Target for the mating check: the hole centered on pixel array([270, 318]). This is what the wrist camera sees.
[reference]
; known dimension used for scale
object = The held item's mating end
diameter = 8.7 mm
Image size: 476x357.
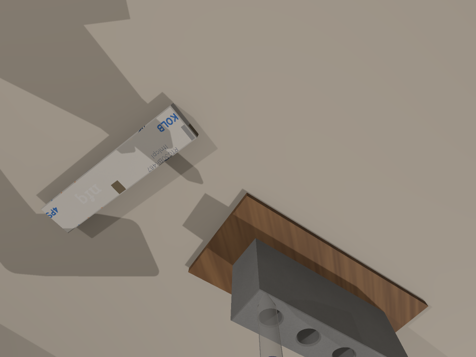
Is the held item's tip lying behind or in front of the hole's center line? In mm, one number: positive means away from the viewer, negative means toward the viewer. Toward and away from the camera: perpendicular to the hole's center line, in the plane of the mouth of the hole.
-22
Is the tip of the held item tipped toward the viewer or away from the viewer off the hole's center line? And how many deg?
0 degrees
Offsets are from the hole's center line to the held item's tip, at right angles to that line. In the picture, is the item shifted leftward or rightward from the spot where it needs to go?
It's shifted leftward.
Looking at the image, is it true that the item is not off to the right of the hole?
Yes
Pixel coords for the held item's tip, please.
[265, 294]
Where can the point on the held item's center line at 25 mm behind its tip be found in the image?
[270, 341]
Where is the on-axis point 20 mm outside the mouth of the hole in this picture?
[274, 353]
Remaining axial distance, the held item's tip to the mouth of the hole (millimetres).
6 mm
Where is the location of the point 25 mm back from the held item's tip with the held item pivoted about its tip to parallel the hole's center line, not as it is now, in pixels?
[270, 341]
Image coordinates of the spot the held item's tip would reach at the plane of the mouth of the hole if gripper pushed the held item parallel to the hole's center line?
[264, 285]
